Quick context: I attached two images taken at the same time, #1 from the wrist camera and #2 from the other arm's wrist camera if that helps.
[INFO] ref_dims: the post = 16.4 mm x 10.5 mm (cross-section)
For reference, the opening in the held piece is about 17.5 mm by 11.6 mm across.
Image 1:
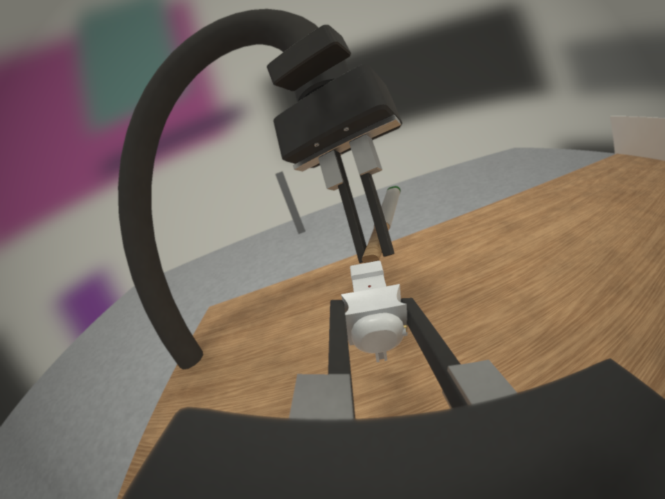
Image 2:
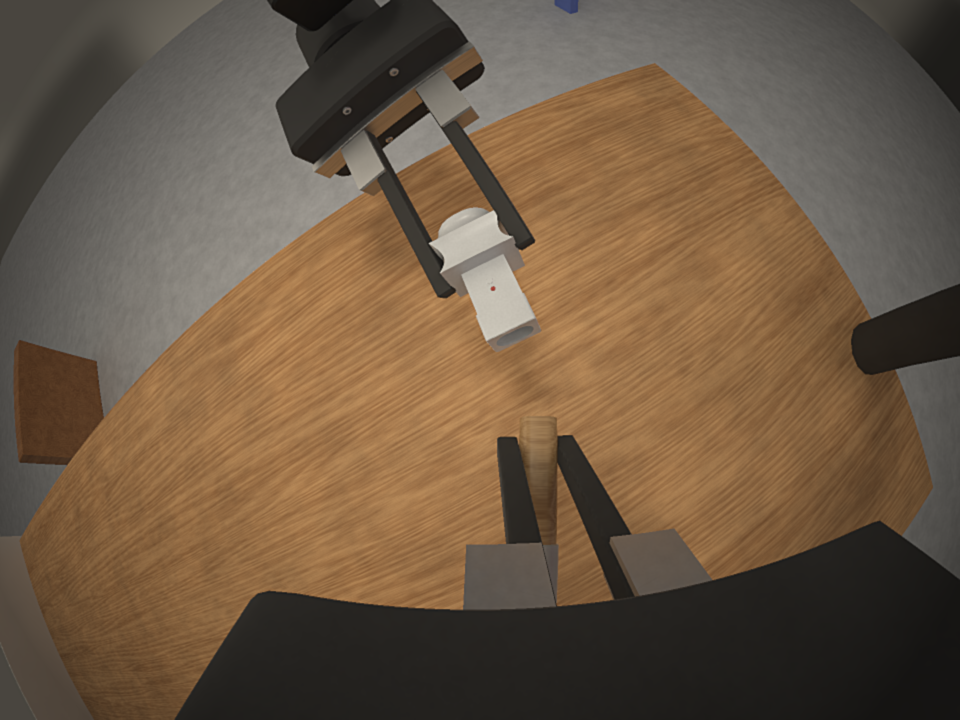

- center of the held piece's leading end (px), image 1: (366, 272)
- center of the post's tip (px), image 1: (370, 259)
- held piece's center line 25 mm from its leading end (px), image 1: (370, 292)
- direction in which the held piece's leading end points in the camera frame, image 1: [0.00, -0.49, 0.87]
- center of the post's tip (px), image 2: (538, 418)
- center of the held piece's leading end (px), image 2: (515, 336)
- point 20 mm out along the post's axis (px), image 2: (537, 375)
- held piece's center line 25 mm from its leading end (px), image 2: (494, 290)
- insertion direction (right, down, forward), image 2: [-0.04, 0.92, -0.38]
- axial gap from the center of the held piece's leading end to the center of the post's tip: 33.2 mm
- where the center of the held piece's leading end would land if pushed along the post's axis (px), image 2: (514, 410)
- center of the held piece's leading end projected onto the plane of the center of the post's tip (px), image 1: (375, 246)
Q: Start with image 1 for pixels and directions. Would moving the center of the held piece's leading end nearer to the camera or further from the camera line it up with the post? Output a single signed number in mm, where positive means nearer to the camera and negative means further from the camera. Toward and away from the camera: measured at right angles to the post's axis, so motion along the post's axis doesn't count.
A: -16.9
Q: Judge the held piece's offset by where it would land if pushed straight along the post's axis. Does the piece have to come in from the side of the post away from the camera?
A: No
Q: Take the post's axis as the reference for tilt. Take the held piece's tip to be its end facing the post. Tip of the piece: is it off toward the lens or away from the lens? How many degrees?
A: Away from the lens, 14.4°
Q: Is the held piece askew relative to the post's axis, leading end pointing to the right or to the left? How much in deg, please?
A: 16.8 deg left
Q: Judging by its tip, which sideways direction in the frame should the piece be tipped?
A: Right
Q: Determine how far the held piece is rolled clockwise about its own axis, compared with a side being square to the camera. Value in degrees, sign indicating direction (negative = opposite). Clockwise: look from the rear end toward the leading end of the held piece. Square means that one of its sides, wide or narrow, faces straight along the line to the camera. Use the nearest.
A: 1.2
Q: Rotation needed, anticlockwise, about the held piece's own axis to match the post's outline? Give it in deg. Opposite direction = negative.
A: 14.3
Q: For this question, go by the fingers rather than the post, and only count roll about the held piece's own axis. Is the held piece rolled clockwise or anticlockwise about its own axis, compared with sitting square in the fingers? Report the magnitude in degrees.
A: 11.1 deg anticlockwise
